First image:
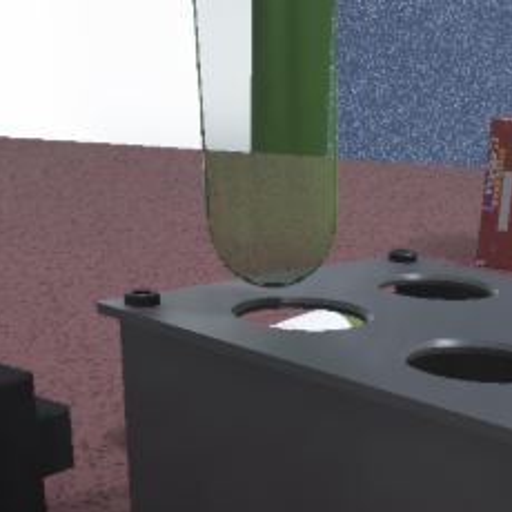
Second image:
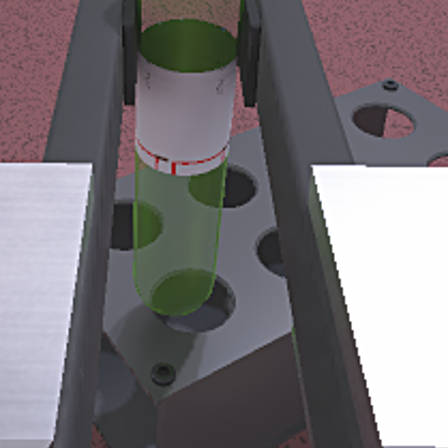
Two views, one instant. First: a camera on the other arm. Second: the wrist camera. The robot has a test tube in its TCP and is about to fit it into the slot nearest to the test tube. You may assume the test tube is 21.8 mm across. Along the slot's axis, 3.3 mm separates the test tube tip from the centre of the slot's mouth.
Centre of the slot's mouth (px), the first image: (302, 312)
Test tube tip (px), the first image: (274, 285)
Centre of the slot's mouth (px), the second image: (192, 299)
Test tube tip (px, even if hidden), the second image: (172, 300)
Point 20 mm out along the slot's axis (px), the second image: (194, 246)
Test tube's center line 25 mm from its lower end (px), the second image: (176, 236)
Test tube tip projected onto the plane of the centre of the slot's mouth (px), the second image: (172, 309)
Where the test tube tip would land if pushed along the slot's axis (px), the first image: (274, 305)
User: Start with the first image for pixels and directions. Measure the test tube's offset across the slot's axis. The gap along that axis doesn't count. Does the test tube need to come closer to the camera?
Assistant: Yes.
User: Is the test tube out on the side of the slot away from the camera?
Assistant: Yes
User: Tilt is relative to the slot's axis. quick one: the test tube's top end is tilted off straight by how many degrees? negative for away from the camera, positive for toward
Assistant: +2°
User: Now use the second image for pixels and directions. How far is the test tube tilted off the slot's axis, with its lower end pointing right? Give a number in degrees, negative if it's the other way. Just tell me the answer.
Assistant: -1
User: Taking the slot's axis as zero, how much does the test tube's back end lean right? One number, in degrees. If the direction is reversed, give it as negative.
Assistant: 1
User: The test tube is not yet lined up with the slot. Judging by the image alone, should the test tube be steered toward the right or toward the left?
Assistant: Toward the right
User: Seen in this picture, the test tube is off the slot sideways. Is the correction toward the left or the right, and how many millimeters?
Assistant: Toward the right, 5.5 mm
